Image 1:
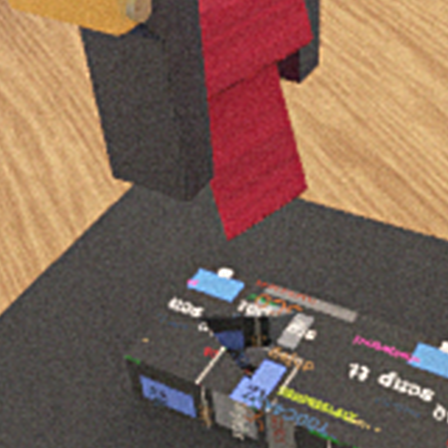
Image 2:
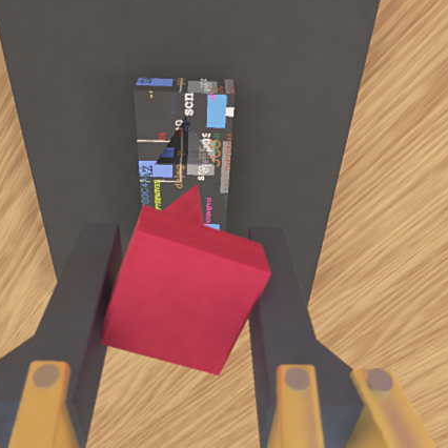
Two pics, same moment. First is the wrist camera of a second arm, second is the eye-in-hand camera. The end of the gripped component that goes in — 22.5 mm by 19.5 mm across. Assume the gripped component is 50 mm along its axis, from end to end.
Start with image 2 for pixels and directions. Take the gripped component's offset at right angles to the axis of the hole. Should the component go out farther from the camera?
No
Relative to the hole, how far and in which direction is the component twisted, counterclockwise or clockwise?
It's twisted 20° clockwise.
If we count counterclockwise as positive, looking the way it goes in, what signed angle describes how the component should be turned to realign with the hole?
20°
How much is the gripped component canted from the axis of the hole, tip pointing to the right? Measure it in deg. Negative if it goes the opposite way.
-1
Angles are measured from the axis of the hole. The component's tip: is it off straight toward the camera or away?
Away, by 13°.
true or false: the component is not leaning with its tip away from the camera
false
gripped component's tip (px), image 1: (251, 210)
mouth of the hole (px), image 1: (249, 335)
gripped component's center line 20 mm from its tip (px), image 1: (226, 128)
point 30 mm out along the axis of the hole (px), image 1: (238, 240)
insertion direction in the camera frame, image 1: [0.09, 0.77, 0.63]
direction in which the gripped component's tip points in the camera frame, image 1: [0.26, 0.84, 0.48]
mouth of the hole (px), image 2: (185, 149)
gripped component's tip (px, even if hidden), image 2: (182, 217)
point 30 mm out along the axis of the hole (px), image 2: (181, 192)
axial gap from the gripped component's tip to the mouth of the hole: 39.1 mm
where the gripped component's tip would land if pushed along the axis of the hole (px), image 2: (187, 157)
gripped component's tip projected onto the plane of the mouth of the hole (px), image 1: (263, 337)
